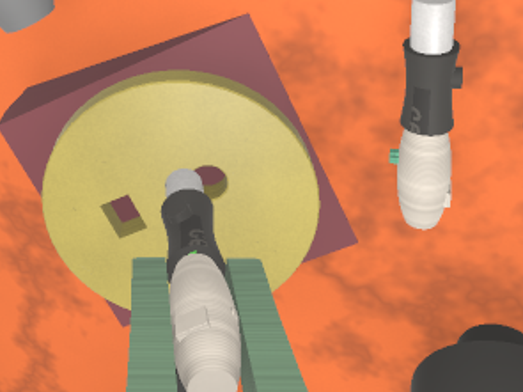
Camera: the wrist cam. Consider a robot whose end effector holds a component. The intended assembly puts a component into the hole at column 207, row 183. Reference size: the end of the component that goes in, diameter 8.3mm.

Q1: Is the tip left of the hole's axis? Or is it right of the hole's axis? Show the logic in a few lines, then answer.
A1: Tip at (183, 183), hole at (207, 183)
Gap along the axis ≈ 10.4 mm
Pushed straight in, it lands at (184, 160)
Its miss has a component of 23.6 px left
Scale that way ≈ 4.18 px/mm
Offset = 23.6 / 4.18 = 5.6 mm
Answer: left

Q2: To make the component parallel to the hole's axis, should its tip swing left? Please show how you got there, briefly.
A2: Tip at (183, 183)
50 mm back along its center line: (206, 350)
If it were straight, that would be at (178, 350)
The difference has a component of 28.9 px right
At about 6.32 px/mm, that's 28.9 / 6.32 = 4.6 mm
Its back end leans asin(4.6 / 50) = 5° that way, so its tip points left
Answer: no

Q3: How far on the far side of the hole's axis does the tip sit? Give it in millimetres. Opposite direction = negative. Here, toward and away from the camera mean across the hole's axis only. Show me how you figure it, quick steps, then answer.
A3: Tip at (183, 183), hole at (207, 183)
Gap along the axis ≈ 10.4 mm
Pushed straight in, it lands at (184, 160)
Its miss has a component of 22.3 px toward the camera
Scale that way ≈ 3.66 px/mm
Offset = 22.3 / 3.66 = 6.1 mm
Answer: -6.1
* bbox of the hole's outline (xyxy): [188, 166, 227, 200]
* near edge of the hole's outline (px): (208, 166)
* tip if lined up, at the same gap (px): (208, 207)
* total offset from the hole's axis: 8.3 mm
